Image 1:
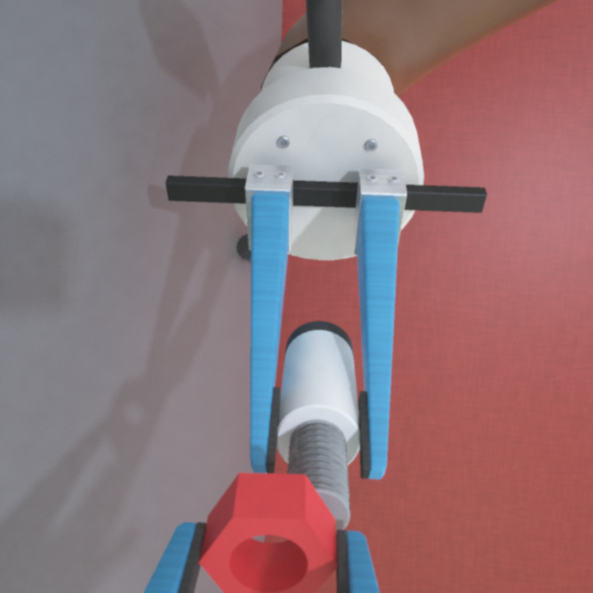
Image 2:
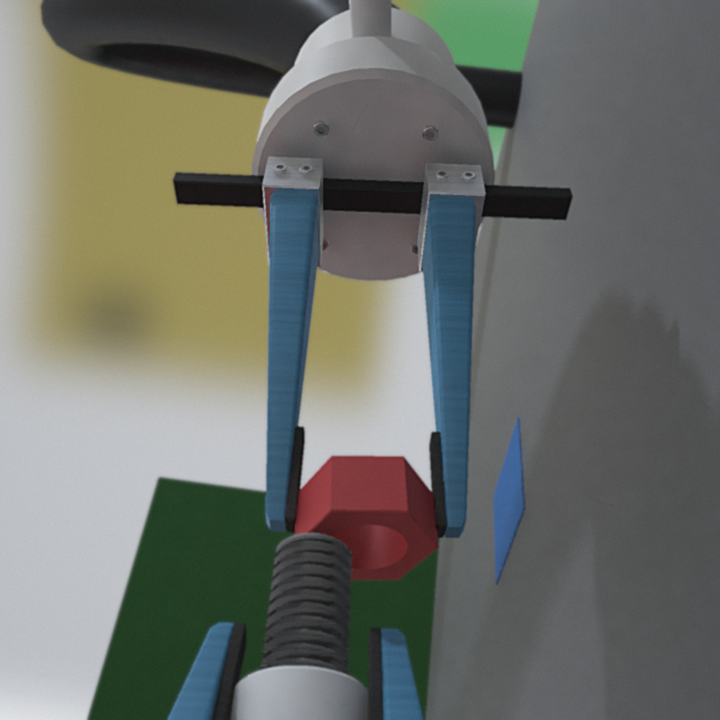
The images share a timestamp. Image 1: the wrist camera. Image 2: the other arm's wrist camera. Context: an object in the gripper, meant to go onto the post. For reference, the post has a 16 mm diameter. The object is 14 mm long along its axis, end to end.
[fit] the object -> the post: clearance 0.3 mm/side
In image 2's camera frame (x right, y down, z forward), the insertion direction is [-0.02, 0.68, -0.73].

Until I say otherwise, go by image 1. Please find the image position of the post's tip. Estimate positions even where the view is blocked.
(317, 516)

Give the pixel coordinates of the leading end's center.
(271, 516)

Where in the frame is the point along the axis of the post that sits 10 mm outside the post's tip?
(316, 550)

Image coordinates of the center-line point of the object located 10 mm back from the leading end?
(269, 550)

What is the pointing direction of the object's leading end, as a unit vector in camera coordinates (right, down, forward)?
[0.01, -0.40, 0.91]

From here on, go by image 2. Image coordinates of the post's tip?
(314, 552)

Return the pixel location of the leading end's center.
(366, 547)

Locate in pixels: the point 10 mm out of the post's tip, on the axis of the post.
(317, 511)

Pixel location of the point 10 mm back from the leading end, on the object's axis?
(365, 506)

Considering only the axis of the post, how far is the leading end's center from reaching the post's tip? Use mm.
1 mm

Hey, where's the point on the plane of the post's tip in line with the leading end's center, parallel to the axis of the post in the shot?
(366, 553)

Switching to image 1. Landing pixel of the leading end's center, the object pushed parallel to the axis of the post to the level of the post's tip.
(272, 512)

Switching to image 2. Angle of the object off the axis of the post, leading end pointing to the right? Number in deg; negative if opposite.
2

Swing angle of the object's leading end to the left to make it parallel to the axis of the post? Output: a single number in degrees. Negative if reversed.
2

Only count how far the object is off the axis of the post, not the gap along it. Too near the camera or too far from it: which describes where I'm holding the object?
Too near the camera.

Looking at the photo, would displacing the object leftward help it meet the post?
Yes

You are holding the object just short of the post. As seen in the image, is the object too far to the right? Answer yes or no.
Yes

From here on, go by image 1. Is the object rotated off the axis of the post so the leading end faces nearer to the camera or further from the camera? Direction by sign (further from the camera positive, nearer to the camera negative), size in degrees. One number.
0

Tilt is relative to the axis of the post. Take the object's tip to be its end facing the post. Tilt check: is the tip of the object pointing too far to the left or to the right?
left
